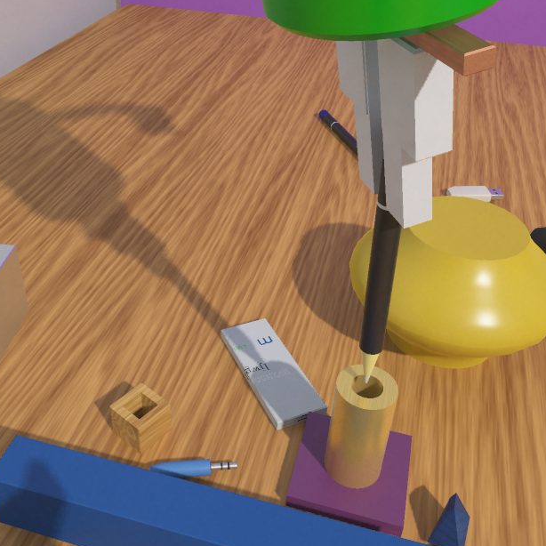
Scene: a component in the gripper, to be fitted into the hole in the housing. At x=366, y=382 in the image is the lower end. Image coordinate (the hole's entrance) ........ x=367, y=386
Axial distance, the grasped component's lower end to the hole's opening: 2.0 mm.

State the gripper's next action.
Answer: It's lined up and straight, so slide it straight in.
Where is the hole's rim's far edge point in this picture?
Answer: x=369, y=375
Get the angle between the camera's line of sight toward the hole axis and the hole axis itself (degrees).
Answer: 45.1
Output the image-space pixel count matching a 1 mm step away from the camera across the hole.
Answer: 1.6
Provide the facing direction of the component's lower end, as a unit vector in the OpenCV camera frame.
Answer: [0.02, 0.82, 0.57]
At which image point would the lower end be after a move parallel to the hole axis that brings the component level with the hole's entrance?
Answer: x=365, y=385
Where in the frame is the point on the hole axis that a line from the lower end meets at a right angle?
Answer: x=367, y=383
